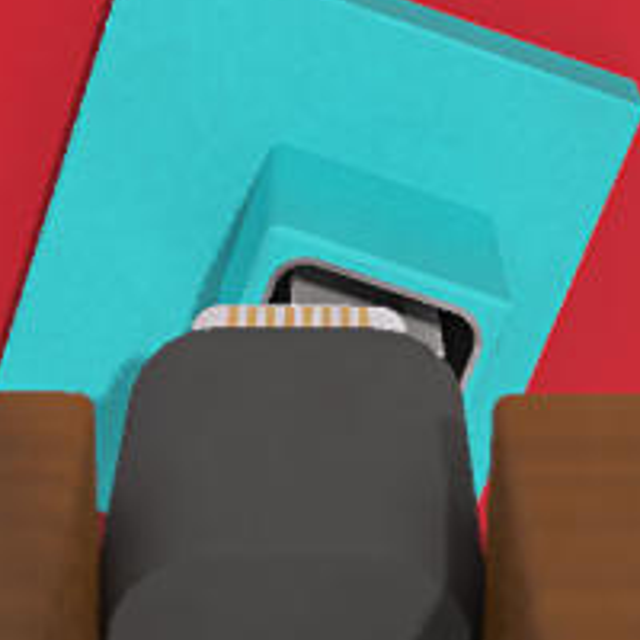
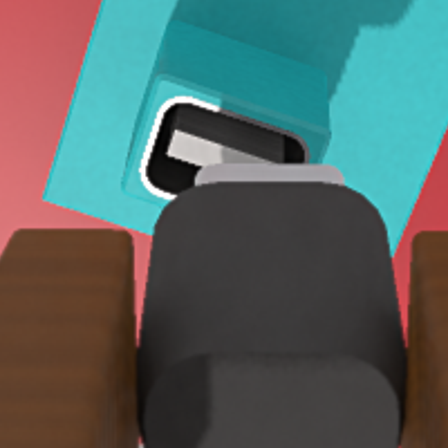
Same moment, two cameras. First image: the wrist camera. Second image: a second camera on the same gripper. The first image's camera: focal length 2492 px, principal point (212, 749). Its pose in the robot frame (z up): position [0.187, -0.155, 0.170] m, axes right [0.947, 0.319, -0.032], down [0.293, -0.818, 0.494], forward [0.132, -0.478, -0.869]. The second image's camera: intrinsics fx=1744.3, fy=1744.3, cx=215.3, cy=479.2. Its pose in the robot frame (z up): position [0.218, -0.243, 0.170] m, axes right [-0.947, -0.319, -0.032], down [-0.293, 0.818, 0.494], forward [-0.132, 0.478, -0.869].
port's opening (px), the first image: (361, 351)
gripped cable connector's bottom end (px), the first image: (298, 369)
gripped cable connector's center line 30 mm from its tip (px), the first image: (290, 624)
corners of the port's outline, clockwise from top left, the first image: (285, 254), (485, 322), (435, 443), (239, 379)
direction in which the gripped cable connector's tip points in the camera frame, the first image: [0.04, -0.48, 0.87]
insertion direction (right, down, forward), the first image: [0.03, -0.49, 0.87]
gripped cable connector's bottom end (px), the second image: (269, 208)
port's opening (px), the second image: (224, 163)
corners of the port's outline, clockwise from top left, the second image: (169, 95), (311, 143), (278, 230), (139, 184)
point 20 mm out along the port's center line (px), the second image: (216, 264)
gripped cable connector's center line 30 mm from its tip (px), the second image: (270, 396)
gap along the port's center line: 6 mm
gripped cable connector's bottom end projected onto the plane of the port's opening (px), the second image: (269, 179)
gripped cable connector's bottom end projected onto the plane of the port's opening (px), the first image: (298, 328)
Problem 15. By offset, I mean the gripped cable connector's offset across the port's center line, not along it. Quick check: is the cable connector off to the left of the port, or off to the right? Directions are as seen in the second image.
It's off to the right.
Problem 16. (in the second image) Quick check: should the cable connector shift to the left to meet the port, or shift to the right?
It should shift to the left.
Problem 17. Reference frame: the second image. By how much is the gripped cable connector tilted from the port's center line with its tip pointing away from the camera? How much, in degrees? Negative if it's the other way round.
-0.7
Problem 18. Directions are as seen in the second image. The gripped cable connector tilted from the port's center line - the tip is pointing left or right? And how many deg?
left, 0.5°
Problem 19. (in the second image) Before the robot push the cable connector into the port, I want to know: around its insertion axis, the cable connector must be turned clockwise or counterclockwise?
Clockwise
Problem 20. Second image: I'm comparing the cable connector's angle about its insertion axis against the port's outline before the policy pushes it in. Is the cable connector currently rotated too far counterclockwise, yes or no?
Yes.
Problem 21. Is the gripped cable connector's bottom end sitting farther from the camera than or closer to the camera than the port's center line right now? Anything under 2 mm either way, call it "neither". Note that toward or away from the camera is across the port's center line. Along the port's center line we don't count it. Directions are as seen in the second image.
neither
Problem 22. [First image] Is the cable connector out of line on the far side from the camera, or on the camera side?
On the camera side, 1 mm.
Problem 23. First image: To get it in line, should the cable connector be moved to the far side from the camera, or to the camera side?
To the far side from the camera, 1 mm.
